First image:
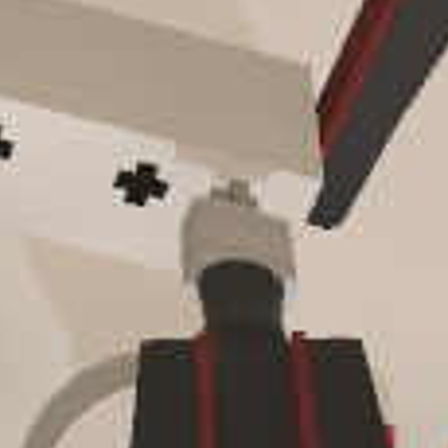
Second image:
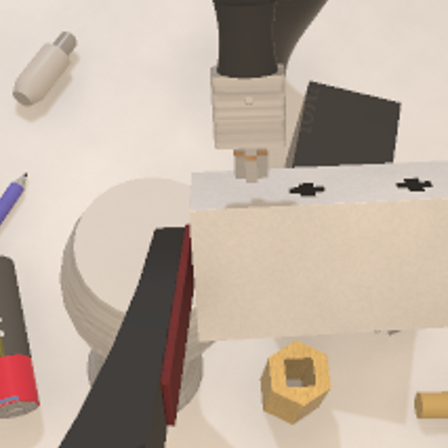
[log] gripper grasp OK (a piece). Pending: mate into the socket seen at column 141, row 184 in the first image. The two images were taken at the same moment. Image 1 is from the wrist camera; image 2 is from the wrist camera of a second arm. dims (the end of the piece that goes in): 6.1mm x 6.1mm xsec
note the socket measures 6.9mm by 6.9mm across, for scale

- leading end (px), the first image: (232, 197)
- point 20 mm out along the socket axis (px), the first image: (139, 281)
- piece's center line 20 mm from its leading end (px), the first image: (240, 288)
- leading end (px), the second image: (251, 176)
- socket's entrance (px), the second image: (307, 189)
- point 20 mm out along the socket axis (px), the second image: (305, 88)
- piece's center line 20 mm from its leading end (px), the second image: (247, 71)
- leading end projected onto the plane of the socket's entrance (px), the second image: (252, 202)
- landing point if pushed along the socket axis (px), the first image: (231, 173)

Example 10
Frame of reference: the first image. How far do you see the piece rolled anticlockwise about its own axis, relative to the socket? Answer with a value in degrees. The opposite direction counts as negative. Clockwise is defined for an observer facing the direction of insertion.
-1

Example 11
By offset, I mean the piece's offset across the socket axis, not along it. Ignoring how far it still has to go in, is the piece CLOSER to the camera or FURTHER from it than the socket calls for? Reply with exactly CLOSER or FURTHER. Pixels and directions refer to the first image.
CLOSER

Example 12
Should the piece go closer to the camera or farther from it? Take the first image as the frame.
Farther

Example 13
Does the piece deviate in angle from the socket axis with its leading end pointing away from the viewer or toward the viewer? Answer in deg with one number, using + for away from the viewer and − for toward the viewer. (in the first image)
+4

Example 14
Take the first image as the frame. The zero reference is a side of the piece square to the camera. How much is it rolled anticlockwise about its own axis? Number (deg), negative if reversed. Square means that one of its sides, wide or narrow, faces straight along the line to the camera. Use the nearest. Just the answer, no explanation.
-25

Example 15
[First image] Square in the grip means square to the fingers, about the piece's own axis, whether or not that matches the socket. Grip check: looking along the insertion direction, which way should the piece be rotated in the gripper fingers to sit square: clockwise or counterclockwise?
Counterclockwise

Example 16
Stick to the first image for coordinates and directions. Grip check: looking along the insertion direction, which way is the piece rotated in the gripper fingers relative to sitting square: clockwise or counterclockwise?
Clockwise

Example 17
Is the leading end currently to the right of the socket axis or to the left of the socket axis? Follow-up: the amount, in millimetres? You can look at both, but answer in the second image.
10.3 mm left

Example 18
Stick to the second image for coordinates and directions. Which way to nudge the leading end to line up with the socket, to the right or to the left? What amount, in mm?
10.3 mm right
